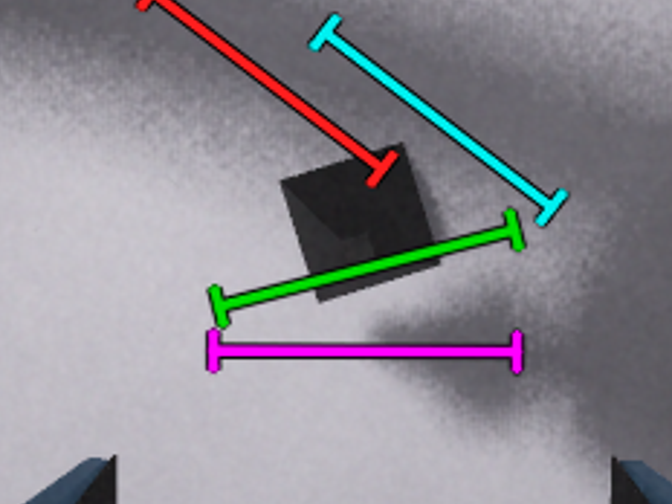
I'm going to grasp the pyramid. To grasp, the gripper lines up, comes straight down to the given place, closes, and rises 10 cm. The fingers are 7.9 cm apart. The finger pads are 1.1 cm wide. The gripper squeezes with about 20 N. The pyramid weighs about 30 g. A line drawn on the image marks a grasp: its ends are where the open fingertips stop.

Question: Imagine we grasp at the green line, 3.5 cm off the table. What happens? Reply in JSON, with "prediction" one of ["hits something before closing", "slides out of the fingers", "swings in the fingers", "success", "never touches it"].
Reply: {"prediction": "success"}
